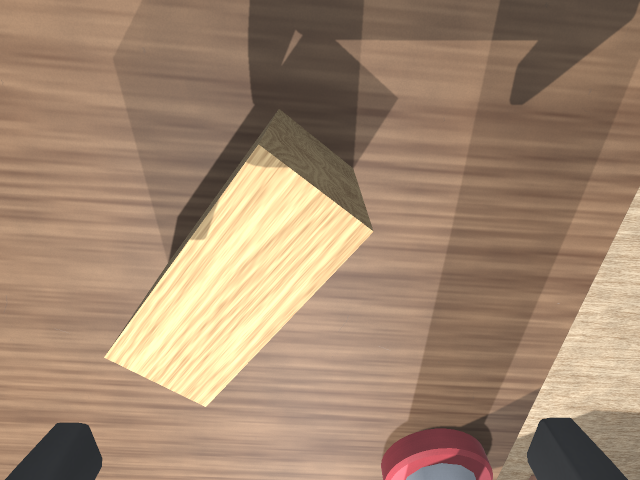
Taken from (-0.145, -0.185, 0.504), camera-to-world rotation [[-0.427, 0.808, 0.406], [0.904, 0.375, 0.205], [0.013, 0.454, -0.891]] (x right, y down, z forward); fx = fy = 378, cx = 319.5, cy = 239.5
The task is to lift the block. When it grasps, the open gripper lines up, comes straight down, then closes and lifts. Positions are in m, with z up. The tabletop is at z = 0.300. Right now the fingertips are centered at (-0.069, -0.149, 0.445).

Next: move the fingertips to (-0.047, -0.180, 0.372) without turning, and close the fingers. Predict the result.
It's held firmly, and lifts cleanly.

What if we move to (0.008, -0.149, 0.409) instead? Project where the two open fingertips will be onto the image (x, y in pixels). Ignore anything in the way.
(105, 473) and (364, 469)
